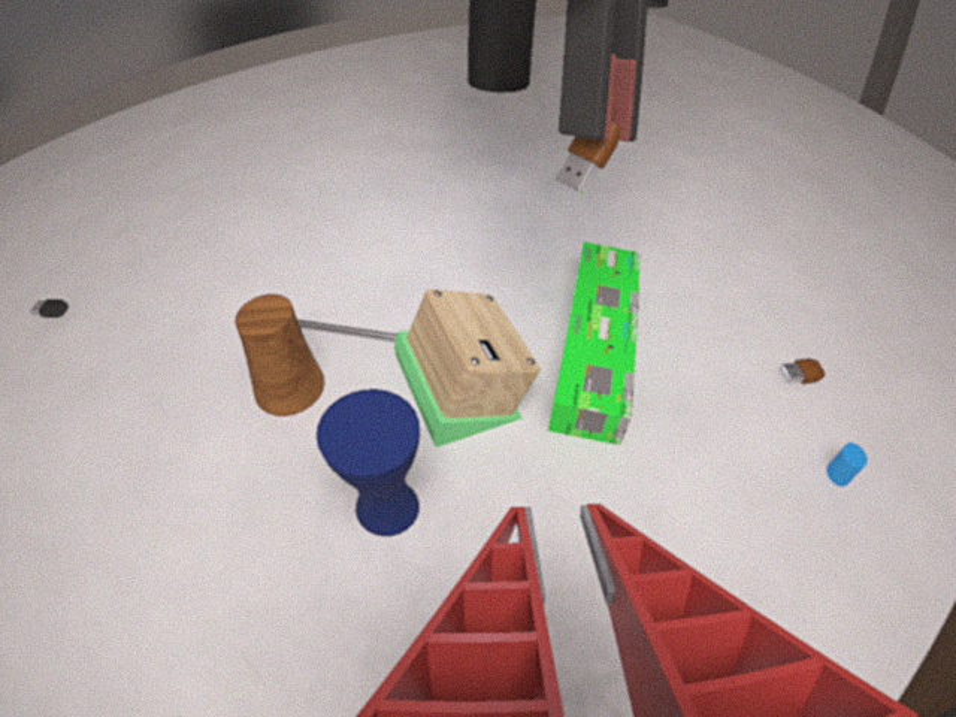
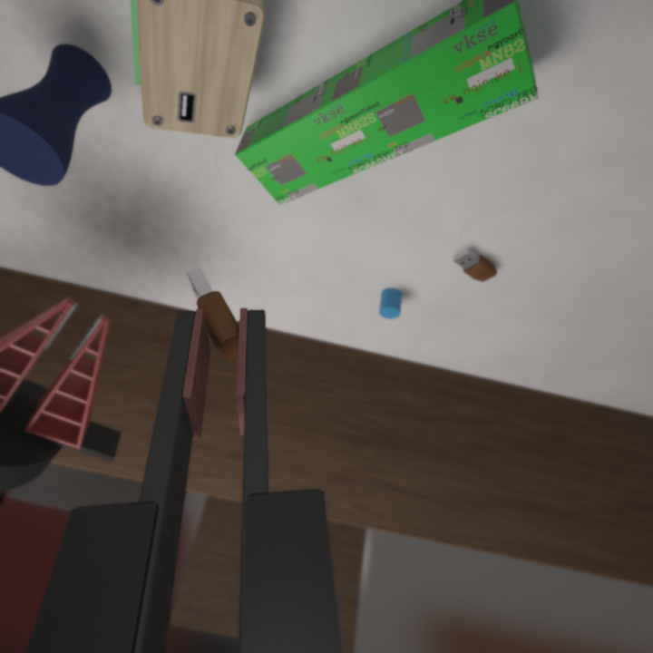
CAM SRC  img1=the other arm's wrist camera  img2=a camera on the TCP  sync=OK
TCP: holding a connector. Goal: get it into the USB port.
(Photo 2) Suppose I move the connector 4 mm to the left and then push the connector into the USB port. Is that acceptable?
Not yet. That move goes the wrong way. Tilt the connector's rear end 17 degrees to the left and 11 degrees further from the camera, pivoting on its tip. Turn it 13 degrees clockwise, as seen from its rear end. Move the connector 4 mm to the right. Then guide it straight in.
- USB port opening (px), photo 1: (489, 349)
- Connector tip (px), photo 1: (568, 186)
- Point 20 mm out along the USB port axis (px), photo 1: (507, 315)
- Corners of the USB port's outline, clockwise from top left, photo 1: (479, 340), (488, 340), (499, 359), (490, 359)
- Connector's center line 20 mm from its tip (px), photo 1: (595, 142)
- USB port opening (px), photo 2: (186, 107)
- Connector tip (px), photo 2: (197, 281)
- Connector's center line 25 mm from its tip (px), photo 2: (227, 338)
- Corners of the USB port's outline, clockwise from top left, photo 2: (181, 93), (194, 95), (192, 121), (179, 119)
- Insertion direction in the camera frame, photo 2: [-0.21, -0.90, 0.38]
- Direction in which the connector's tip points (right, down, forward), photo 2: [-0.51, -0.74, 0.44]
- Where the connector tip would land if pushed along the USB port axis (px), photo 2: (177, 106)
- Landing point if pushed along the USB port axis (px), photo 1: (482, 349)
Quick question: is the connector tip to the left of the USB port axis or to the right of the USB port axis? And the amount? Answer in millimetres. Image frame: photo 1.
Left, 3 mm
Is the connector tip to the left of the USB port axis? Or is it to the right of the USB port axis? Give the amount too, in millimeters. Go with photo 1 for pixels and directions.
Left, 3 mm
